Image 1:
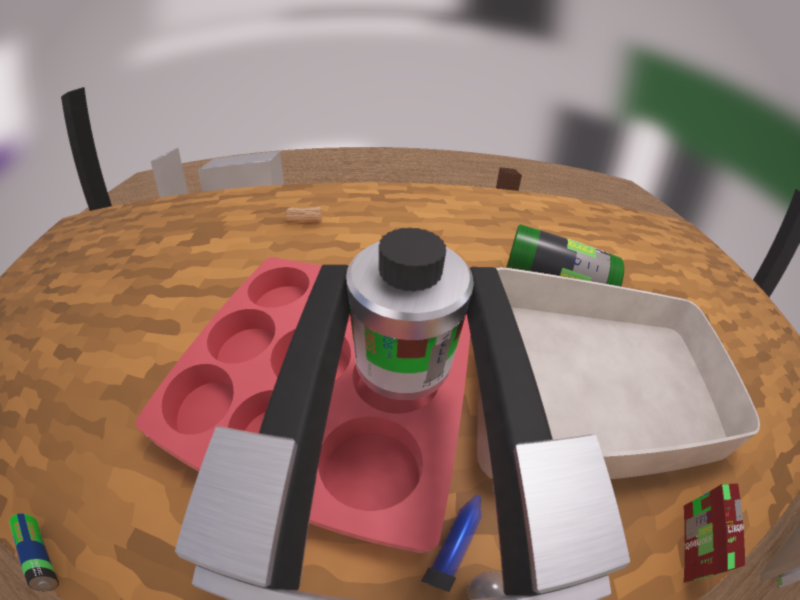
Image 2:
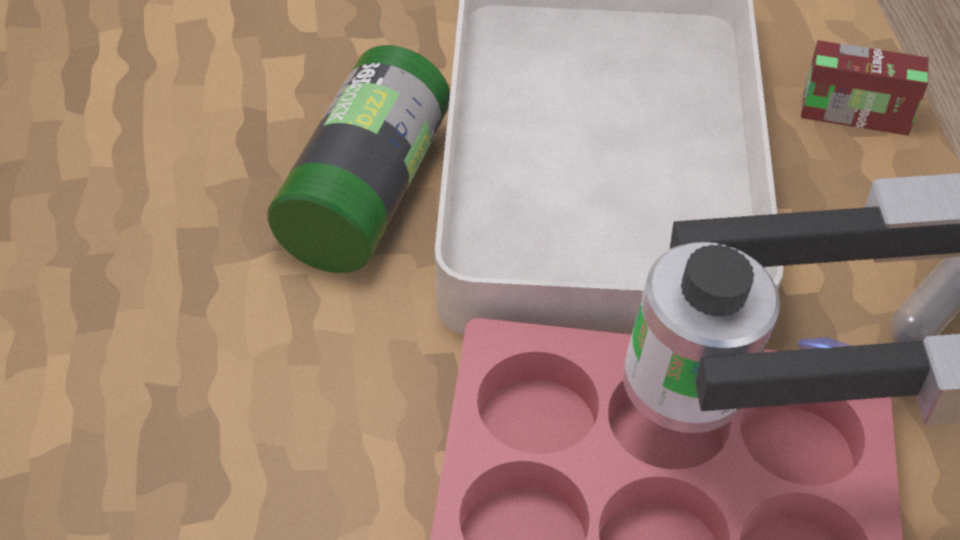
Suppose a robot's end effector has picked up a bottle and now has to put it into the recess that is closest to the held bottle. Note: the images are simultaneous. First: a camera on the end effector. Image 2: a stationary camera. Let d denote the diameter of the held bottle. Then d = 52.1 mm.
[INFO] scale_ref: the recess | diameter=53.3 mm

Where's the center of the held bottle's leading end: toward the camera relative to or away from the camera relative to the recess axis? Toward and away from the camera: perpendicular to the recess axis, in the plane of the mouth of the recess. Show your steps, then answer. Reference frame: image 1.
Image 1: lower end at x=403, y=360, recess at x=396, y=375
Image 2: lower end at x=683, y=383, recess at x=669, y=416
Let g be the gap along the axis, d the offset away from image 1's camera, and s the offset to the right in image 1
s ≈ 3.3 mm
In image 1 it looks 8.5 mm out along the axis: 0.58 g + 0.81 d - 0.01 s = 8.5
In image 2 it looks 14.9 mm out along the axis: 0.56 g - 0.26 d + 0.79 s = 14.9
Solving: g = 20.1 mm, d = -3.9 mm
Answer: toward
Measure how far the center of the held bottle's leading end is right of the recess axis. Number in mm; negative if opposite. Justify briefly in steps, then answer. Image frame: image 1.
Lower end at x=403, y=360, recess at x=396, y=375
Gap along the axis ≈ 20.1 mm
Pushed straight in, it lands at x=401, y=380
Its miss has a component of 5.6 px right
Scale that way ≈ 1.67 px/mm
Offset = 5.6 / 1.67 = 3.4 mm
Answer: 3.4
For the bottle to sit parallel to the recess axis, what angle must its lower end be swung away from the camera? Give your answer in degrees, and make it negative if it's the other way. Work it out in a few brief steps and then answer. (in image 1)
Lower end at x=403, y=360
50 mm back along its center line: x=408, y=293
If it were straight, that would be at x=408, y=289
The difference has a component of 4.1 px toward the camera
At about 1.45 px/mm, that's 4.1 / 1.45 = 2.8 mm
Its top leans asin(2.8 / 50) = 3° that way, so its lower end points away from the camera
Answer: -3
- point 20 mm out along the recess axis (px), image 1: x=397, y=354
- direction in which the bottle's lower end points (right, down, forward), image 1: [-0.05, 0.73, 0.68]
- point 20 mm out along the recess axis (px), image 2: x=675, y=390
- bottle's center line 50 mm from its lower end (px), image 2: x=707, y=310
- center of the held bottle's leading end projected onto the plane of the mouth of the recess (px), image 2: x=677, y=409
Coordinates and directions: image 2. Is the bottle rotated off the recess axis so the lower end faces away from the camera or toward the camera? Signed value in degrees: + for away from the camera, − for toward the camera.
-1
